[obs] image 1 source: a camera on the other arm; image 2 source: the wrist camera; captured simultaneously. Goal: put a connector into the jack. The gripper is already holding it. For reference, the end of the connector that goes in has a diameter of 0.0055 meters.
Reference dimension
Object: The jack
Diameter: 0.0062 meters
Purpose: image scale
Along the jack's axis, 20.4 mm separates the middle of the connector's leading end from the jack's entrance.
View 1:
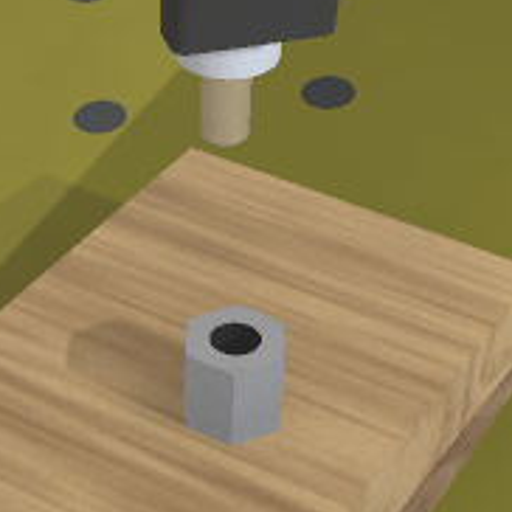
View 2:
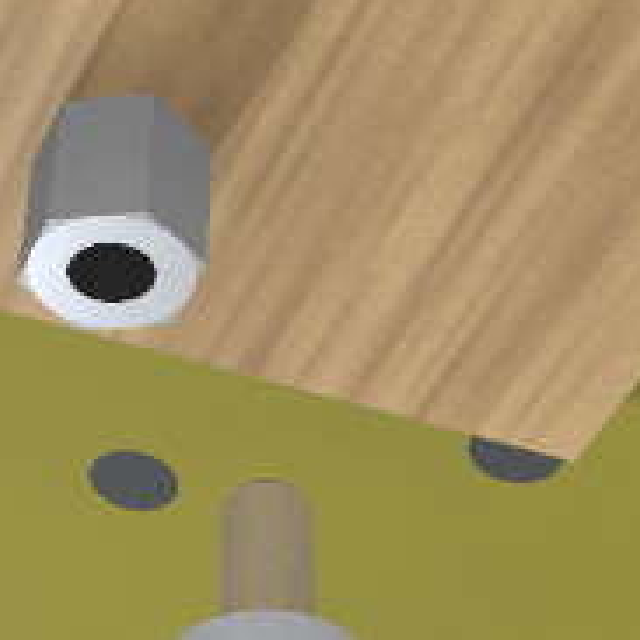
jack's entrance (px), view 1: [235, 339]
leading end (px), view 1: [224, 138]
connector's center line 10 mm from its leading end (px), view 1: [227, 60]
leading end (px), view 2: [266, 499]
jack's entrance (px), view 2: [111, 272]
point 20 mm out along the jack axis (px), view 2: [89, 530]
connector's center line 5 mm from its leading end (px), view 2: [266, 574]
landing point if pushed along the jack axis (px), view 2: [269, 236]
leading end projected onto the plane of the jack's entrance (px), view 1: [219, 280]
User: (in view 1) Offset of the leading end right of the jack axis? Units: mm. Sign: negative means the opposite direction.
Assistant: -2.3
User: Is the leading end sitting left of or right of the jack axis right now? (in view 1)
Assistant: left
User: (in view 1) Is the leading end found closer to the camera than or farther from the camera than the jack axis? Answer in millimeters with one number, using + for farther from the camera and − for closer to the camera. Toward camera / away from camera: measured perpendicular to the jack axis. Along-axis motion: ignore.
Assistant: 11.2
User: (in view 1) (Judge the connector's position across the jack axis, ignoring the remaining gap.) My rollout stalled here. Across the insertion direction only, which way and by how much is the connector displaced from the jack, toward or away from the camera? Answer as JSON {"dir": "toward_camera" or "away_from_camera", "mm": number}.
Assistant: {"dir": "away_from_camera", "mm": 11.2}
